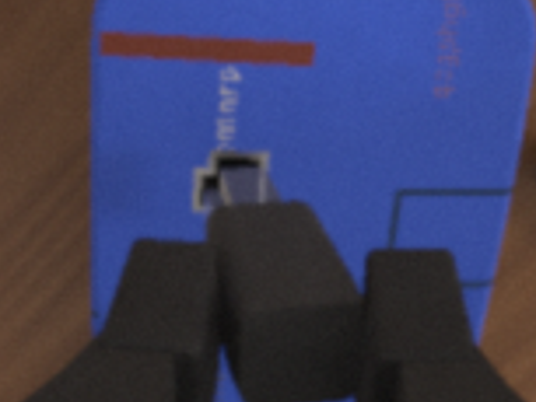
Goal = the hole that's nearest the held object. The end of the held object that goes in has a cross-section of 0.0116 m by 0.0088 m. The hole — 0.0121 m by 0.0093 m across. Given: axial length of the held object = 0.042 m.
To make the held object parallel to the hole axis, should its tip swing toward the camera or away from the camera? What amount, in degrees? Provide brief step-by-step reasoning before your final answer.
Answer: Tip at x=242, y=204
30 mm back along its center line: x=282, y=304
If it were straight, that would be at x=249, y=320
The difference has a component of 12.8 px toward the camera
At about 6.93 px/mm, that's 12.8 / 6.93 = 1.8 mm
Its rear end leans asin(1.8 / 30) = 3° that way, so its tip points away from the camera
=> 3 degrees toward
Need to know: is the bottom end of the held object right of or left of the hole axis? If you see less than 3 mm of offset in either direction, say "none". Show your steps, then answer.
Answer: Tip at x=242, y=204, hole at x=236, y=191
Gap along the axis ≈ 9.8 mm
Pushed straight in, it lands at x=240, y=175
Its miss has a component of 4.9 px right
Scale that way ≈ 6.33 px/mm
Offset = 4.9 / 6.33 = 0.8 mm
=> none
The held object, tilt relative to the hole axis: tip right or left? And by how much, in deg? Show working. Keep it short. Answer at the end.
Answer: Tip at x=242, y=204
30 mm back along its center line: x=282, y=304
If it were straight, that would be at x=249, y=320
The difference has a component of 33.9 px right
At about 8.67 px/mm, that's 33.9 / 8.67 = 3.9 mm
Its rear end leans asin(3.9 / 30) = 7° that way, so its tip points left
=> 7 degrees left
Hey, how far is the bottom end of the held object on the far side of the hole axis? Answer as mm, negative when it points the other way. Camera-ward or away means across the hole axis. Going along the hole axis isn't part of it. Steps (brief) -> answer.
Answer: Tip at x=242, y=204, hole at x=236, y=191
Gap along the axis ≈ 9.8 mm
Pushed straight in, it lands at x=240, y=175
Its miss has a component of 16.0 px toward the camera
Scale that way ≈ 5.62 px/mm
Offset = 16.0 / 5.62 = 2.8 mm
=> -2.8
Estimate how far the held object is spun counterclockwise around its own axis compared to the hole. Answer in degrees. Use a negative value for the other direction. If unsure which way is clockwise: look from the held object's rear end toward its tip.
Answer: 3
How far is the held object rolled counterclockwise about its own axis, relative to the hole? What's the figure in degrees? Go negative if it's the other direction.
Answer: 3
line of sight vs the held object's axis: 25 degrees
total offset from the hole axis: 2.9 mm
